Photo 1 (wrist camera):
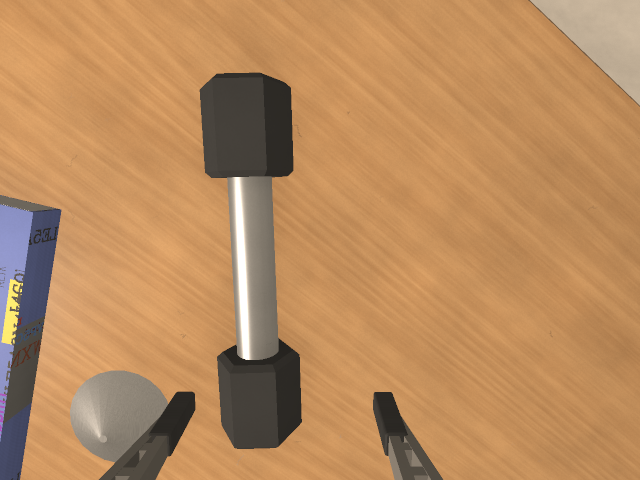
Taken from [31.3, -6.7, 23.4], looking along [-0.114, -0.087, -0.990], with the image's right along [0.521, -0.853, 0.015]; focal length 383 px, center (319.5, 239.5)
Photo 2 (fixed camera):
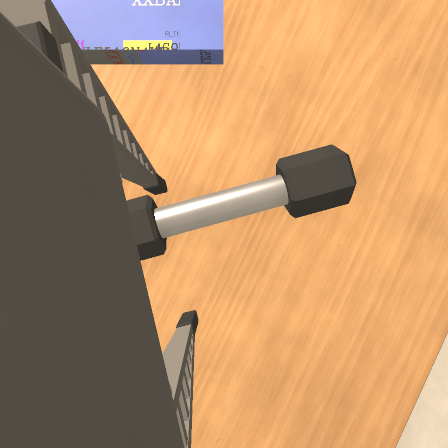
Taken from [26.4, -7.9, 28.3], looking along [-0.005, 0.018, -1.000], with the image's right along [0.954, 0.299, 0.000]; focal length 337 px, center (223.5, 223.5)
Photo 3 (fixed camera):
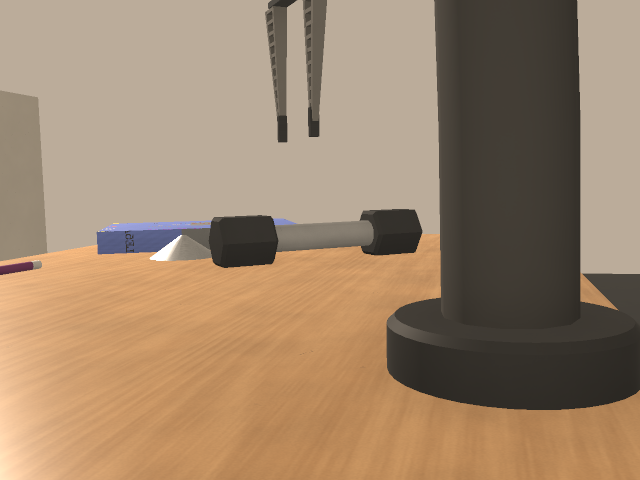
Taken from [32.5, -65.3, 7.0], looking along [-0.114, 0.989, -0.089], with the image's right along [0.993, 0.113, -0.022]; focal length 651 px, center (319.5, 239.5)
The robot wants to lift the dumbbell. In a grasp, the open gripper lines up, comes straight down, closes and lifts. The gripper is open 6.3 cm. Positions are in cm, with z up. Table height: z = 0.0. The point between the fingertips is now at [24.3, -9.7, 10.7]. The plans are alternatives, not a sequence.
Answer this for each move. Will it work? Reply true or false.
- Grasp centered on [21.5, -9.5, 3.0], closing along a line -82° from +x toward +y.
false
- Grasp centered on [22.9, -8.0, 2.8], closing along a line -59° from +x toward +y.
false
